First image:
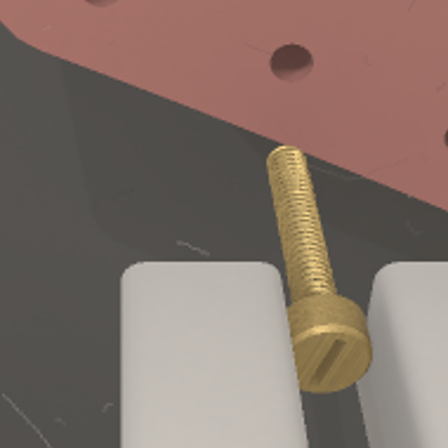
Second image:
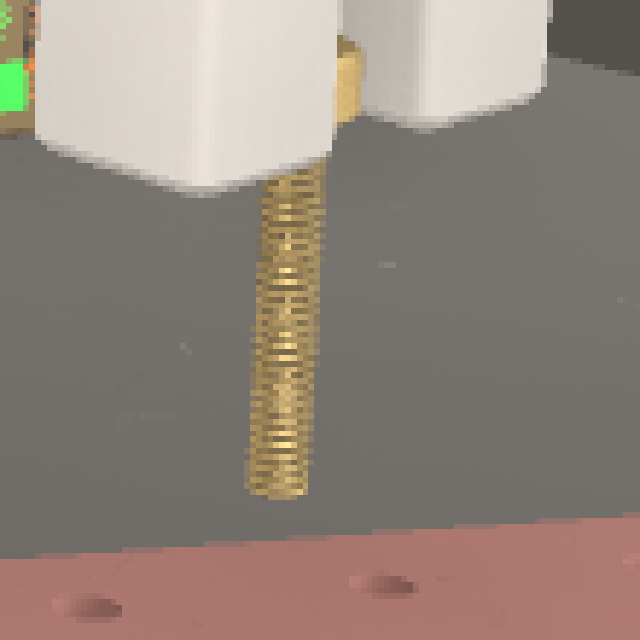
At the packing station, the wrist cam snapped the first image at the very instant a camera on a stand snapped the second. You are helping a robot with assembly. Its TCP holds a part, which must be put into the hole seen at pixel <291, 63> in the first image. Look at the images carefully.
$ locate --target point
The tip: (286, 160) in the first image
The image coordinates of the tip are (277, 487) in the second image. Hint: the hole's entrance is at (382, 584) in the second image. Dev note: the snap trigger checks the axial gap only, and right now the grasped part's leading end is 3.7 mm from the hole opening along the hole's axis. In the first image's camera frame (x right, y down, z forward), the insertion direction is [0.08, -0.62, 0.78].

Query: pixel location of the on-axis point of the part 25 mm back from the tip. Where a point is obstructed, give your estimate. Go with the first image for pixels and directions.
(321, 332)
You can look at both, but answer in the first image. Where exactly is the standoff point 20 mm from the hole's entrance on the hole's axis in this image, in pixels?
(302, 180)
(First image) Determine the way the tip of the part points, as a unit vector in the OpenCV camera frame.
[0.00, -0.63, 0.78]
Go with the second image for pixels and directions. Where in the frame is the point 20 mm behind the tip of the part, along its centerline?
(293, 180)
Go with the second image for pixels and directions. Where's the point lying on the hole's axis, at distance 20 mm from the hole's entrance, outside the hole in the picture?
(418, 270)
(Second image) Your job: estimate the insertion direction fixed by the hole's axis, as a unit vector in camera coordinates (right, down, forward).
[-0.11, 0.95, 0.29]
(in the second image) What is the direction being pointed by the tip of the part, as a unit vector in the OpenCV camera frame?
[-0.06, 0.94, 0.35]
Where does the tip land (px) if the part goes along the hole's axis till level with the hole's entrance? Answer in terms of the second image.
(271, 543)
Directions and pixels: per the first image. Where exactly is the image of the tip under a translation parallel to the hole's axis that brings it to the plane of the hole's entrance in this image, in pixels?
(284, 140)
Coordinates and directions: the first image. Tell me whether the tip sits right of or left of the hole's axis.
Left
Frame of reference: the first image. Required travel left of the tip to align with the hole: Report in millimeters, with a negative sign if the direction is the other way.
-1.4
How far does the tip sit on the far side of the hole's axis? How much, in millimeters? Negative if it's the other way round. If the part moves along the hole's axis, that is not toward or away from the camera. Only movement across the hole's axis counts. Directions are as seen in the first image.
8.9
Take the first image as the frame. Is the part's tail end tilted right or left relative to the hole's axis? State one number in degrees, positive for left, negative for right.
-5
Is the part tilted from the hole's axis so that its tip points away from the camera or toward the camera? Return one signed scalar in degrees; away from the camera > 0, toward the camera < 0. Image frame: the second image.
4
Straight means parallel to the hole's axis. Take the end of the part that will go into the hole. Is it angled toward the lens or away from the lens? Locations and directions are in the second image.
Away from the lens
